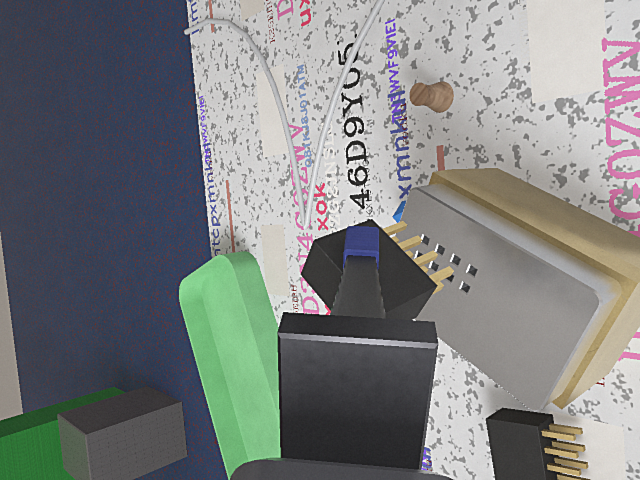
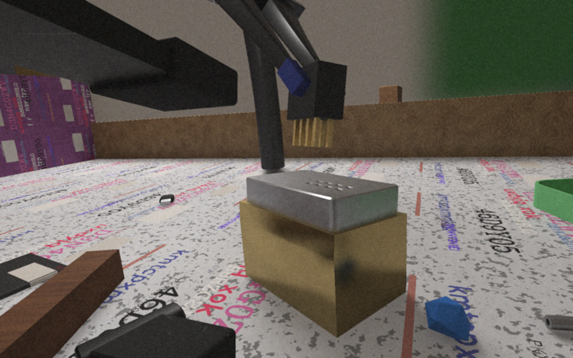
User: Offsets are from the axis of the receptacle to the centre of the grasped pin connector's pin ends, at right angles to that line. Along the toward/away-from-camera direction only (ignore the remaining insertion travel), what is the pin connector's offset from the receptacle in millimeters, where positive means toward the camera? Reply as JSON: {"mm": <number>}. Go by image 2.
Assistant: {"mm": 5.6}
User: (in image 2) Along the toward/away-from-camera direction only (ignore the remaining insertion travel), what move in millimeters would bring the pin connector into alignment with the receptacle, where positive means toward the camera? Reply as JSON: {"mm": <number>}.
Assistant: {"mm": -5.6}
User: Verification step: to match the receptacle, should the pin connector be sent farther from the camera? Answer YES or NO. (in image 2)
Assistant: YES
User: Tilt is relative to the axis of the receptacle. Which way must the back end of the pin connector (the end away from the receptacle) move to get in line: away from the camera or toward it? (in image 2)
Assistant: Toward it
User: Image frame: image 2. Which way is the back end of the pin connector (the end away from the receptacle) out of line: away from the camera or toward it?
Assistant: Away from the camera
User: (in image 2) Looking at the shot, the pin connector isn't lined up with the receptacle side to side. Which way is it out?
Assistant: Left
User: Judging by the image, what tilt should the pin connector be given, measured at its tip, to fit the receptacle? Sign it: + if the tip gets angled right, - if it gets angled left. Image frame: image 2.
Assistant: 4°
